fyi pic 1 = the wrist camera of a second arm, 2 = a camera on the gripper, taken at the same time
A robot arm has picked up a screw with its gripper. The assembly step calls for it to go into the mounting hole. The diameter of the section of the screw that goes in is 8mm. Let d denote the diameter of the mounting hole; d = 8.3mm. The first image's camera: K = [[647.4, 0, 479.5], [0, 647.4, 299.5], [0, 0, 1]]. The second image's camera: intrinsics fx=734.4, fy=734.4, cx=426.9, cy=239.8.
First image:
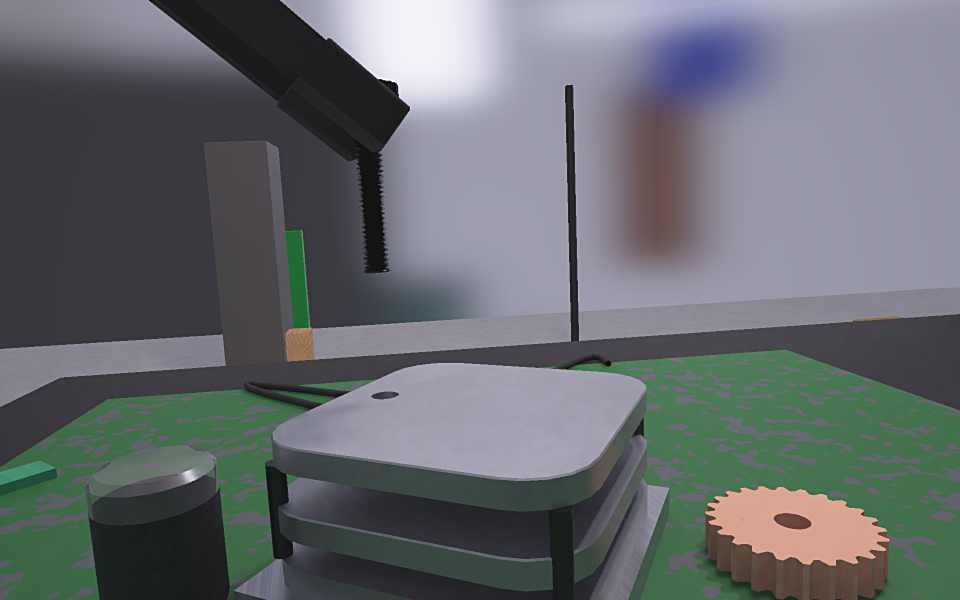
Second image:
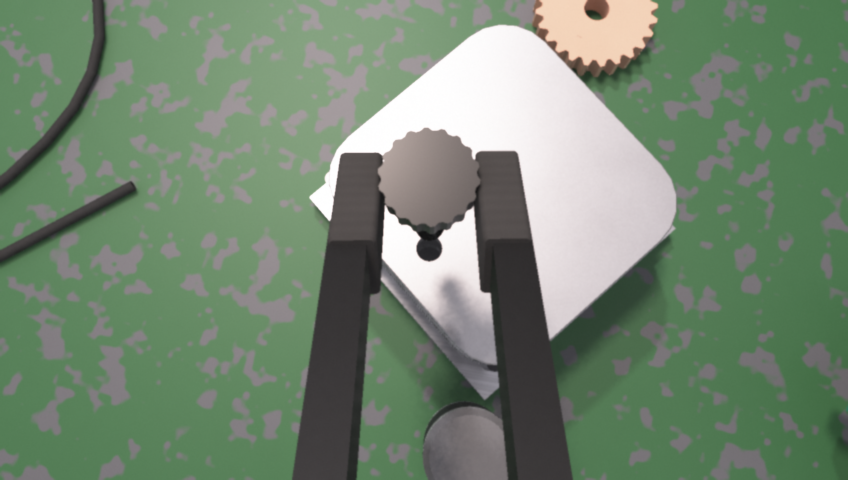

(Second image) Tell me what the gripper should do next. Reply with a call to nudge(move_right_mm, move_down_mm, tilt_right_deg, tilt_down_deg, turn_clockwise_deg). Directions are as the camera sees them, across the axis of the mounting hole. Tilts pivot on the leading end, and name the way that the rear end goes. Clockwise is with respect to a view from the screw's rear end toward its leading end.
nudge(0.0, 0.0, 0, 0, 0)
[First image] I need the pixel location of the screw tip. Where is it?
(376, 272)
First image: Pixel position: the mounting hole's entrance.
(385, 395)
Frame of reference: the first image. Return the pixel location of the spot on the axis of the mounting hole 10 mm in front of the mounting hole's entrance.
(382, 362)
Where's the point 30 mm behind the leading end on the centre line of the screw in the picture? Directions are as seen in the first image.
(369, 167)
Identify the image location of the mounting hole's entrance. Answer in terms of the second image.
(429, 248)
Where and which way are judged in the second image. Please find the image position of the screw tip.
(429, 226)
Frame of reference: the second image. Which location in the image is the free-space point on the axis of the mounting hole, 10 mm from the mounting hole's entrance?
(429, 243)
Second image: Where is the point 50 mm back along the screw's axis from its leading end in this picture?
(429, 179)
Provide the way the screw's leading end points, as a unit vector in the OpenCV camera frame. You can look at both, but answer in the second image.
[0.00, 0.16, 0.99]
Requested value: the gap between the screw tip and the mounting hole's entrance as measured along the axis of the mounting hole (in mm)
37.2 mm
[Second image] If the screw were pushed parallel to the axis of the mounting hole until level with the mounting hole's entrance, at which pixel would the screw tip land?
(429, 248)
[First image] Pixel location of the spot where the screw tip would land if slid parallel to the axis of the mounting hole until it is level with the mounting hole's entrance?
(385, 395)
